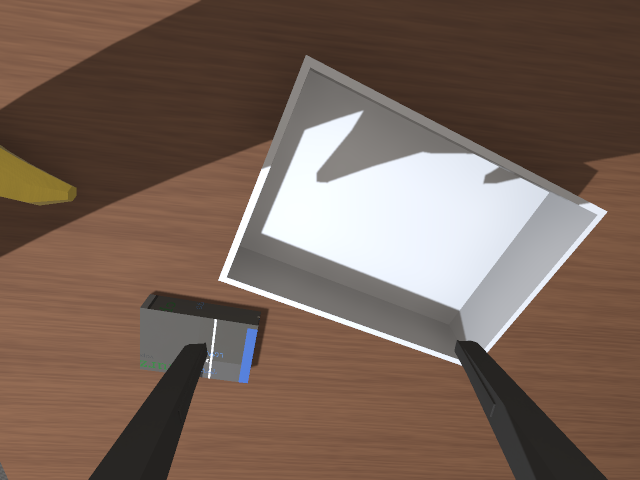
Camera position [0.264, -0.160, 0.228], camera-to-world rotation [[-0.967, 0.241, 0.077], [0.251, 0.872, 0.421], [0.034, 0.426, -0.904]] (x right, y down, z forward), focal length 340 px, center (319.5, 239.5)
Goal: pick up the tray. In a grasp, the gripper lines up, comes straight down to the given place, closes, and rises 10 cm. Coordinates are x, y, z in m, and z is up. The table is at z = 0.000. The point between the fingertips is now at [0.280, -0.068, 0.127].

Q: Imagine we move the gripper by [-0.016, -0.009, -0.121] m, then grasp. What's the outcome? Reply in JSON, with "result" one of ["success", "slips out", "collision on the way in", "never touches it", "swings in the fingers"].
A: {"result": "collision on the way in"}

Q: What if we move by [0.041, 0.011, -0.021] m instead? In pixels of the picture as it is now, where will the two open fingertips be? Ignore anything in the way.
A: [145, 352] and [353, 350]

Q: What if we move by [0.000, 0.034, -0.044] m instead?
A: [253, 336] and [428, 335]
